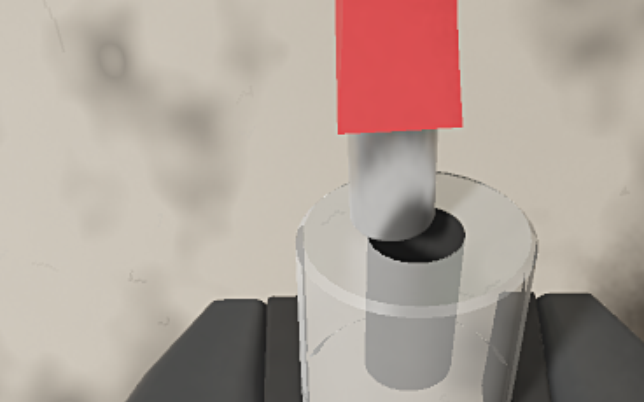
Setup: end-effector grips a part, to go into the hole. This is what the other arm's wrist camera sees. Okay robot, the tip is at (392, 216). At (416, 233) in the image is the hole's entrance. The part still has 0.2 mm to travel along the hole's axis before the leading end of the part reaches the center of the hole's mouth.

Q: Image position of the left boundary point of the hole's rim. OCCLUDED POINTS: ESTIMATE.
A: (367, 231)
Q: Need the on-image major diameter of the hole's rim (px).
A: 98 px
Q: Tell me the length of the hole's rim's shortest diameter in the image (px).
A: 58 px
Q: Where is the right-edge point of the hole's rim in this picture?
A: (465, 234)
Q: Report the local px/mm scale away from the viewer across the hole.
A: 11.3
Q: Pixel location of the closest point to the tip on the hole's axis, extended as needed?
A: (416, 229)
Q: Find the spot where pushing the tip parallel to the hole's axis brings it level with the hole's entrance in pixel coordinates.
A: (392, 220)
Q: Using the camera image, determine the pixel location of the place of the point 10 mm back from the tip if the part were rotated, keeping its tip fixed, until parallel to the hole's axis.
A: (400, 27)
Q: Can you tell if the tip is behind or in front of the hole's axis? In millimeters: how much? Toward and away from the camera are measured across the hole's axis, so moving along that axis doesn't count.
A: behind, 1.1 mm
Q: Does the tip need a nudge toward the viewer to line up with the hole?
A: yes
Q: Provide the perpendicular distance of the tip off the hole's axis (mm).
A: 1.7 mm
